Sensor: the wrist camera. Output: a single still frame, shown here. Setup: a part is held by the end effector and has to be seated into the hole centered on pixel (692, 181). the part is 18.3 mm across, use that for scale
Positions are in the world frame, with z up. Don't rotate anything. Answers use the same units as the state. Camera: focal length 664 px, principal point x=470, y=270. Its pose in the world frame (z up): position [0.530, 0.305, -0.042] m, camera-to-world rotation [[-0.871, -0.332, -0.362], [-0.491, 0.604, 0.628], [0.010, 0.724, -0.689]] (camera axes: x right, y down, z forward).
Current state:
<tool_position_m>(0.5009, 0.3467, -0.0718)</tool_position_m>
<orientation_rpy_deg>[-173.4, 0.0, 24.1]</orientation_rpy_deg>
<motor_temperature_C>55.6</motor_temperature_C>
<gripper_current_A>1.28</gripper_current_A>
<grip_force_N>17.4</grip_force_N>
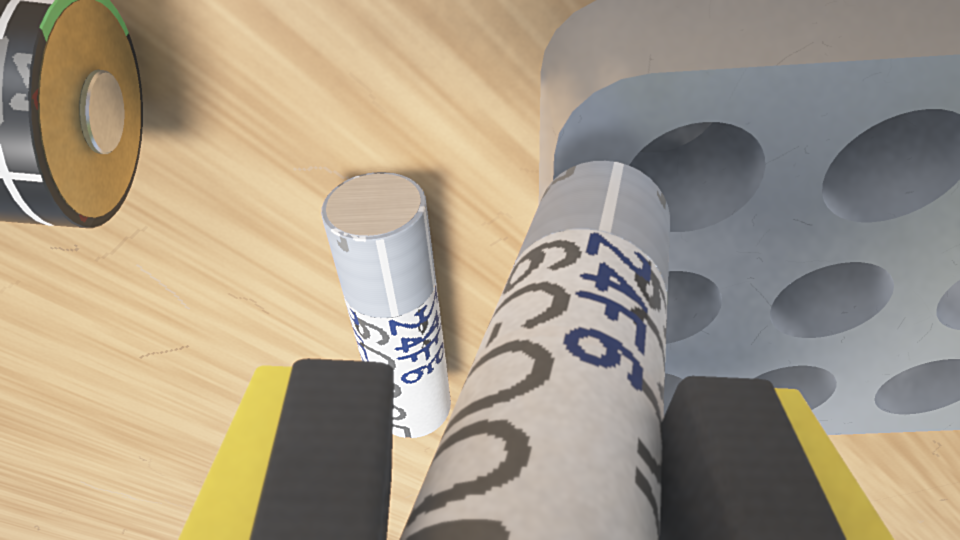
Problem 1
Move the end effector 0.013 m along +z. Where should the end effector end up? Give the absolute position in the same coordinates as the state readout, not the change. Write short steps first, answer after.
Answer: Now at (0.5009, 0.3467, -0.0718)
Move by (0.0000, 0.0000, 0.0130)
x: 0.5009 + 0.0000 = 0.5009
y: 0.3467 + 0.0000 = 0.3467
z: -0.0718 + 0.0130 = -0.0588
Answer: (0.5009, 0.3467, -0.0588)

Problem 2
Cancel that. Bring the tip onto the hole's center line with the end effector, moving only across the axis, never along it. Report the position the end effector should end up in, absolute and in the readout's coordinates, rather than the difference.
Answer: (0.4904, 0.3380, -0.0718)

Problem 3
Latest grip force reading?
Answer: 17.4 N
